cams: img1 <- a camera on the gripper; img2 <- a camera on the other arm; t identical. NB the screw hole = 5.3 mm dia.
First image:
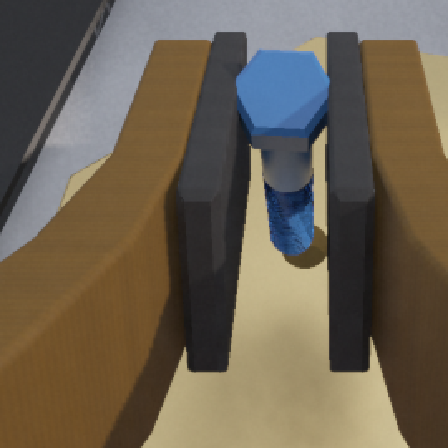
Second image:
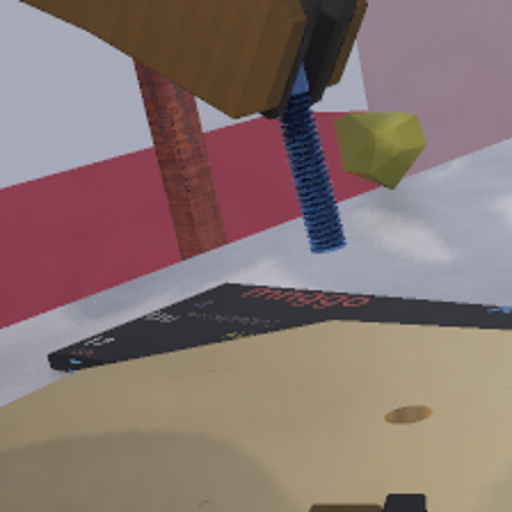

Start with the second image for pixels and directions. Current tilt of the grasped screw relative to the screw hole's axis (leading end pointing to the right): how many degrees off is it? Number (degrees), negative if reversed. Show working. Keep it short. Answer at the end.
Leading end at (329, 248)
10 mm back along its center line: (304, 151)
If it were straight, that would be at (310, 150)
The difference has a component of 6.1 px to the left
At about 10.02 px/mm, that's 6.1 / 10.02 = 0.6 mm
Its rear end leans asin(0.6 / 10) = 3° that way, so its leading end points to the right
=> 3

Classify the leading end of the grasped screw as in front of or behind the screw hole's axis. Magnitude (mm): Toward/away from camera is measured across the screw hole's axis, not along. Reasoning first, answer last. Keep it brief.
The second image: leading end at (329, 248), screw hole at (408, 414)
The first image: leading end at (291, 234), screw hole at (304, 245)
Let g be the gap along the axis, d the offset away from the second image's camera, and s the offset to the right in the second image
s ≈ -5.1 mm
In the second image it looks 18.4 mm out along the axis: 0.93 g + 0.36 d + 0.01 s = 18.4
In the first image it looks -1.1 mm across the axis (right is positive): -0.9 d - 0.43 s = -1.1
Solving: g = 18.4 mm, d = 3.7 mm
=> 3.7 mm behind

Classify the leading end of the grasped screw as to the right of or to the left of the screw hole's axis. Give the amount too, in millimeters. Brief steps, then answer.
Leading end at (329, 248), screw hole at (408, 414)
Gap along the axis ≈ 18.3 mm
Pushed straight in, it lands at (360, 410)
Its miss has a component of 46.7 px to the left
Scale that way ≈ 9.15 px/mm
Offset = 46.7 / 9.15 = 5.1 mm
=> 5.1 mm left

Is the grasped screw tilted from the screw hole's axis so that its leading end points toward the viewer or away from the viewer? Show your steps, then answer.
Leading end at (329, 248)
10 mm back along its center line: (304, 151)
If it were straight, that would be at (310, 150)
The difference has a component of 0.5 px away from the viewer
At about 1.55 px/mm, that's 0.5 / 1.55 = 0.3 mm
Its rear end leans asin(0.3 / 10) = 2° that way, so its leading end points toward the viewer
=> toward
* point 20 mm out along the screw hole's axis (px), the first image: (302, 164)
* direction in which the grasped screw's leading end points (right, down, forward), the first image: [0.00, 0.49, 0.87]
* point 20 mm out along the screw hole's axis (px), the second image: (377, 232)
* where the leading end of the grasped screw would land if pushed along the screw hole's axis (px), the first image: (295, 301)
